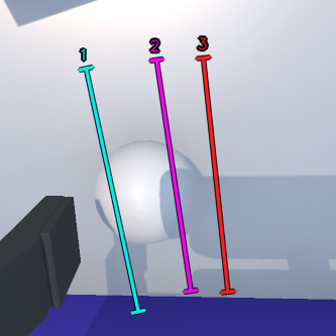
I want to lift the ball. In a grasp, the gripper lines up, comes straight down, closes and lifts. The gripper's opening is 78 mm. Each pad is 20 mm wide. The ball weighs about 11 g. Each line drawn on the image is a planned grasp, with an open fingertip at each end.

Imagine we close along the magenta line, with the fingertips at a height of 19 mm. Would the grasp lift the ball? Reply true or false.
true
